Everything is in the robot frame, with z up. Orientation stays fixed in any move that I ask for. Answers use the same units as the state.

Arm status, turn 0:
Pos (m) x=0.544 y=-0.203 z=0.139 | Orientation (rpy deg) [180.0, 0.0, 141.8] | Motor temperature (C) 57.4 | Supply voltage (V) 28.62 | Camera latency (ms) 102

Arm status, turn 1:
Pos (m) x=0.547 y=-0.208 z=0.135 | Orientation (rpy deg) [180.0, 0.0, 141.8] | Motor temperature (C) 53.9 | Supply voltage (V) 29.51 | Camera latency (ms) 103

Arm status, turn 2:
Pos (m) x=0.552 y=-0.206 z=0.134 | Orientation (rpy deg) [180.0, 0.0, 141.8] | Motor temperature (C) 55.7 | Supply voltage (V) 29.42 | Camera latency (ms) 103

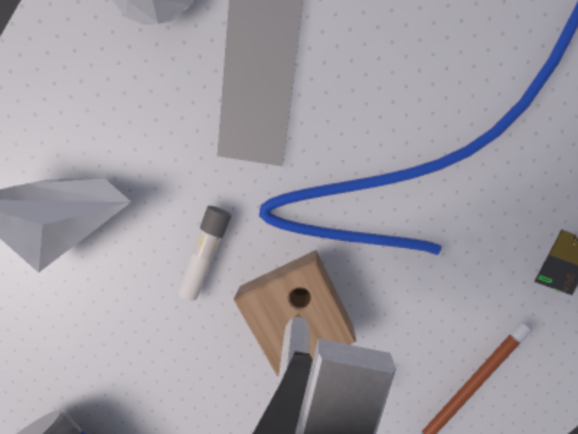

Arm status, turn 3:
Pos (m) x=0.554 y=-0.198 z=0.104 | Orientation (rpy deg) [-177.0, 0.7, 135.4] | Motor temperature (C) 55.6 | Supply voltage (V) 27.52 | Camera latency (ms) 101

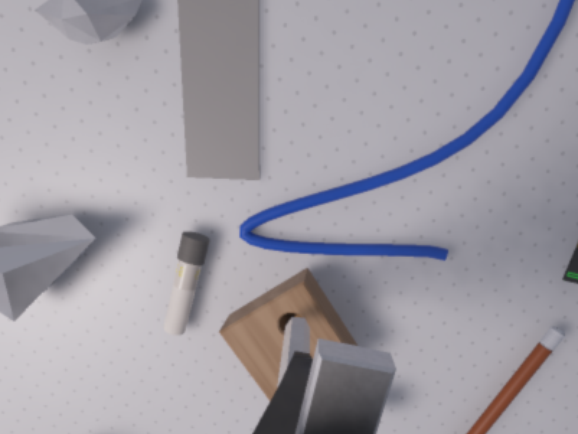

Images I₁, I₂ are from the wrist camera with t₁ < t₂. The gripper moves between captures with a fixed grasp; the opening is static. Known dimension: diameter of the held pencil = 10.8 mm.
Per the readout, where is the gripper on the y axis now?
-0.198

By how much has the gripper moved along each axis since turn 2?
x=0.002 y=0.008 z=-0.030
